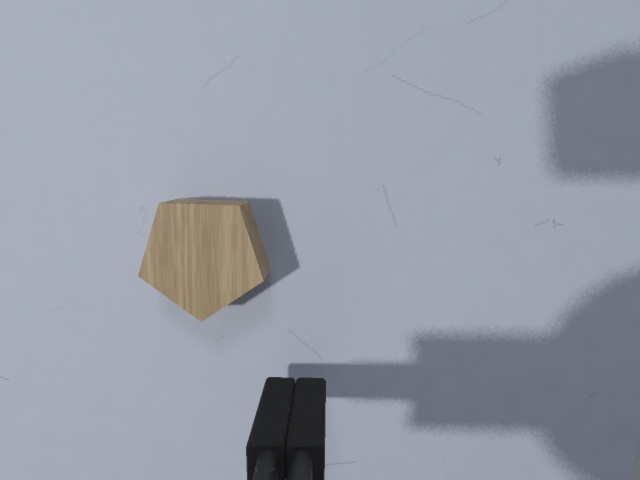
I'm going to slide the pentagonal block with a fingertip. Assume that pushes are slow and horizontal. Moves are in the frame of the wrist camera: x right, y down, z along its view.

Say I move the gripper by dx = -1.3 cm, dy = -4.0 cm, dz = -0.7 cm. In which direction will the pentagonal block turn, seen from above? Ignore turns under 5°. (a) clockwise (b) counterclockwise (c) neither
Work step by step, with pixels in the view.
The push goes from (295, 394) to (251, 267).
In the view, it goes mostly up.
The center of mass is at (207, 253).
The push's line passes right of the center of mass.
Pushing up, right of the center of mass, turns it counterclockwise.
Answer: b
